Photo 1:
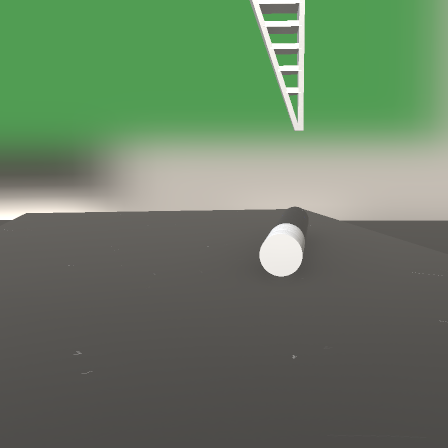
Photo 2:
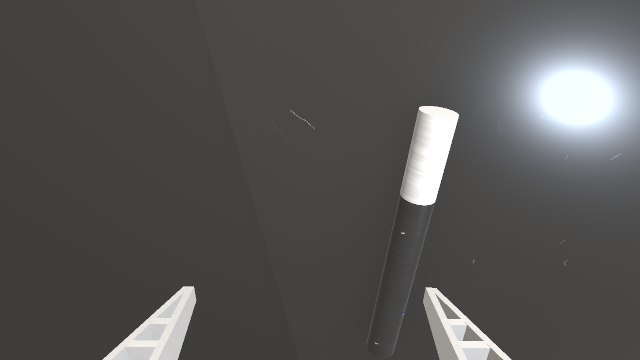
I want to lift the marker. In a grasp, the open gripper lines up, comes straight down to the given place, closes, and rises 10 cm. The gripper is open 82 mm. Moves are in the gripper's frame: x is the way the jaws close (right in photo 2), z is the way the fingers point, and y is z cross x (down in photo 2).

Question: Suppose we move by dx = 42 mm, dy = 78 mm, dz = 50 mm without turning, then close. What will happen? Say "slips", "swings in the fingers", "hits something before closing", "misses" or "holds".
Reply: holds
